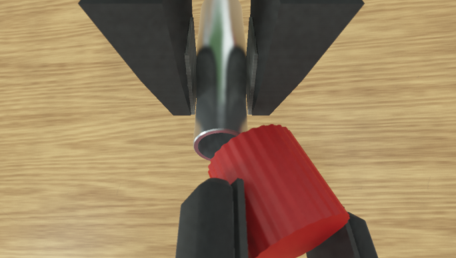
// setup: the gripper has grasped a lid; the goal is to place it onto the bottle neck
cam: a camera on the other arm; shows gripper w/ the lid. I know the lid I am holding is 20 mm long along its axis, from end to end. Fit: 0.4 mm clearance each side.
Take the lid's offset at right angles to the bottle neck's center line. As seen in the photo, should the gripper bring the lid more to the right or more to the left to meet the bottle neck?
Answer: It should bring it more to the left.

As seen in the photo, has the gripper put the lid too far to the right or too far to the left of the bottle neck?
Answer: It has put it too far to the right.

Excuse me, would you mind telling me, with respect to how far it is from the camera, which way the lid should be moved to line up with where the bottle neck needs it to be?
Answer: Farther from the camera

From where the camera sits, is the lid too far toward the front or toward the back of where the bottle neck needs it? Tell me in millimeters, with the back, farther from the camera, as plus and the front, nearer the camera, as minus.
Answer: -3.4 mm

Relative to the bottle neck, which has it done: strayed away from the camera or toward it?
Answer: toward

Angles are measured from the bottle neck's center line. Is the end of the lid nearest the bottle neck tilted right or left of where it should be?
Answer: left

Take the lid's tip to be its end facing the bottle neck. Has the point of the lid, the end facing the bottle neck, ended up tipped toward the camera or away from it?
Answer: Toward the camera

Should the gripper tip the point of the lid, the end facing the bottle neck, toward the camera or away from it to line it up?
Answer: Away from it
